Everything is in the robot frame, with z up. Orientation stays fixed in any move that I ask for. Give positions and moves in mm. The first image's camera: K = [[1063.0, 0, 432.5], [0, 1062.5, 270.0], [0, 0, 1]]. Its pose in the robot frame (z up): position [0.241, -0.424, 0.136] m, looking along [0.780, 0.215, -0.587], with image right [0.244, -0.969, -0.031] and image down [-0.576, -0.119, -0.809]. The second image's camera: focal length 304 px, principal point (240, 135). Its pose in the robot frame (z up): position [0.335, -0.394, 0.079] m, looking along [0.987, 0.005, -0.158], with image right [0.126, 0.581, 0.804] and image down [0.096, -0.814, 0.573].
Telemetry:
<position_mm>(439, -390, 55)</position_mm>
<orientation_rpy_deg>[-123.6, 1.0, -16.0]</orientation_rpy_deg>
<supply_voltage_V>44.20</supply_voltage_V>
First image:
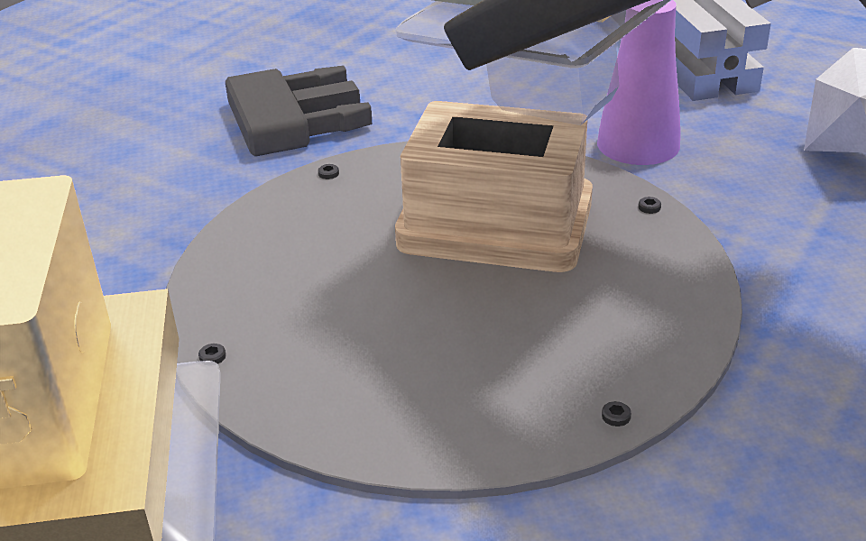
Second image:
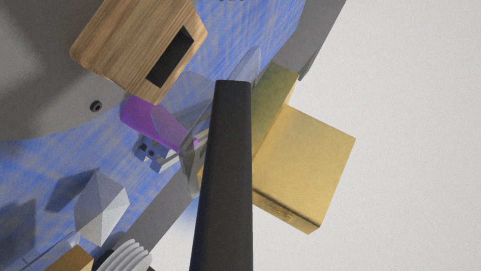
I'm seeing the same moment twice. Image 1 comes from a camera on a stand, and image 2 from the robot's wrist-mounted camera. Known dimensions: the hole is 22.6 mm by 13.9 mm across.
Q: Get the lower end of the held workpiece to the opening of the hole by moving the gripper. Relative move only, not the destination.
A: (1, 13, -9)
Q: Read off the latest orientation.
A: [-123.6, 1.0, -16.0]
